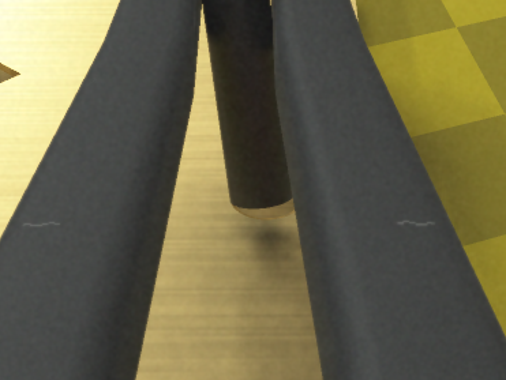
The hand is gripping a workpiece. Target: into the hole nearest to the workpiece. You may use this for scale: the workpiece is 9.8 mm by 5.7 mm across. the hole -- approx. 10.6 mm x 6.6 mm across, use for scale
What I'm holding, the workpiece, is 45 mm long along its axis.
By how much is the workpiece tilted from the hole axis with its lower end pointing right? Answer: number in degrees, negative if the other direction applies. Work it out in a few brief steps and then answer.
Lower end at x=261, y=197
30 mm back along its center line: x=237, y=12
If it were straight, that would be at x=264, y=81
The difference has a component of 29.9 px left
At about 7.37 px/mm, that's 29.9 / 7.37 = 4.1 mm
Its tail end leans asin(4.1 / 30) = 8° that way, so its lower end points right
=> 8
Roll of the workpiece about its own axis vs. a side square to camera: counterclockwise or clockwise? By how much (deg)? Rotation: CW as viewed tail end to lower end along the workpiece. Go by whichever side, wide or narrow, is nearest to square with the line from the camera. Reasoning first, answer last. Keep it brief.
Across its lower end, its midline runs from x=230, y=200 to x=293, y=194
Square to the camera, that would run from x=230, y=201 to x=293, y=192
So it's rolled about 5° clockwise
=> clockwise, 5 degrees
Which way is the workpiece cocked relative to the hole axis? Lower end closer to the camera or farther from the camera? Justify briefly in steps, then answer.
If it were straight, the workpiece would be seen about 28° from end-on
It's seen about 57° from end-on
Its tail end leans 57 - 28 = 29° farther from the camera, so its lower end points closer to the camera
=> closer
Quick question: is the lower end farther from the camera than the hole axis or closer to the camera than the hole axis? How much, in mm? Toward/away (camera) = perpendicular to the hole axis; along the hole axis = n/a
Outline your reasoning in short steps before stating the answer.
Lower end at x=261, y=197, hole at x=266, y=196
Gap along the axis ≈ 5.4 mm
Pushed straight in, it lands at x=261, y=214
Its miss has a component of 17.7 px closer to the camera
Scale that way ≈ 6.04 px/mm
Offset = 17.7 / 6.04 = 2.9 mm
=> closer, 2.9 mm
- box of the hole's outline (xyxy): [233, 177, 299, 216]
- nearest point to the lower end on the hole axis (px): x=266, y=179
